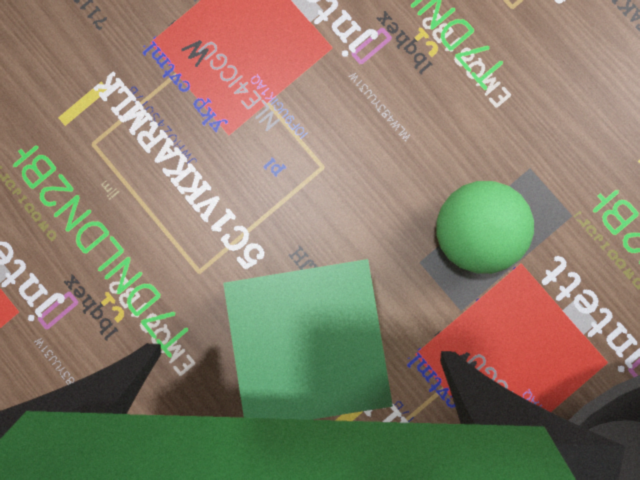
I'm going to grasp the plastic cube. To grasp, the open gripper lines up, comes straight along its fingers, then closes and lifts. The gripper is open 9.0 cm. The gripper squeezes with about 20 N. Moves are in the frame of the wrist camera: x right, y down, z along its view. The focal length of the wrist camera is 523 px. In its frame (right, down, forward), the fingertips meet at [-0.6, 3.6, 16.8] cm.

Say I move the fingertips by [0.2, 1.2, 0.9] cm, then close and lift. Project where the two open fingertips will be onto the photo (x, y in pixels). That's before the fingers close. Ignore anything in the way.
[174, 378] and [439, 385]

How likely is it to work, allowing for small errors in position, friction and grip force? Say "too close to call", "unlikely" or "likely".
too close to call

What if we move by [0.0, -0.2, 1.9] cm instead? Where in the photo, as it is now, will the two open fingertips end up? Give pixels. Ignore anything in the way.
[177, 332] and [427, 338]

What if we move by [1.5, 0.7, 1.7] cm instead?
[218, 357] and [472, 364]

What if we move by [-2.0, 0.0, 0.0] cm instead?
[99, 348] and [379, 356]

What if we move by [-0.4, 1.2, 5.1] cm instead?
[188, 352] and [403, 358]

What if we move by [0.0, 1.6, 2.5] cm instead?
[181, 376] and [424, 382]

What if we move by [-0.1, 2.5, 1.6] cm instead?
[171, 409] and [426, 417]

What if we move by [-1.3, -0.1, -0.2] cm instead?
[117, 345] and [400, 352]

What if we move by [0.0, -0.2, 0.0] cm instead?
[161, 342] and [440, 350]
